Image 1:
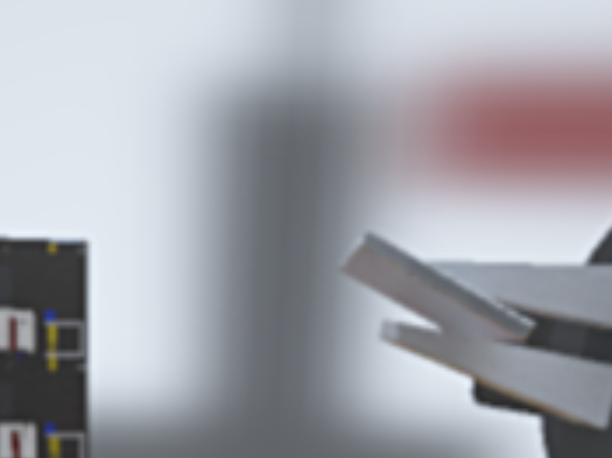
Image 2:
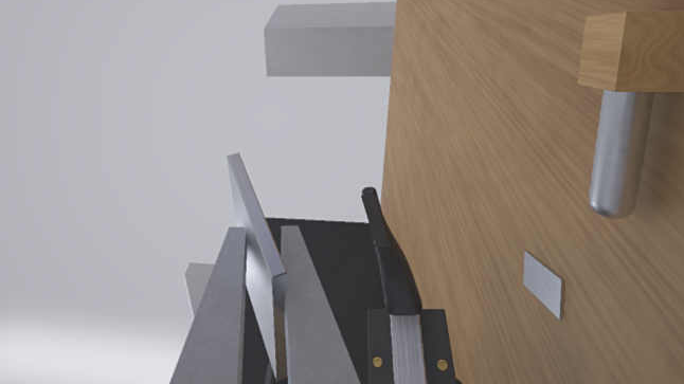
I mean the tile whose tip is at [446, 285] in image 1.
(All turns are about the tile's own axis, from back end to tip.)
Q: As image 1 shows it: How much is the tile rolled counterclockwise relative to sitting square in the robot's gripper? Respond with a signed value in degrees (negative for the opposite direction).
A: -18.2
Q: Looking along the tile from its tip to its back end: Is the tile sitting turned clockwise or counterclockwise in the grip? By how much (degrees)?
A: 18.2 degrees clockwise
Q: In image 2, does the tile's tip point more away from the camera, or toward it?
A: away
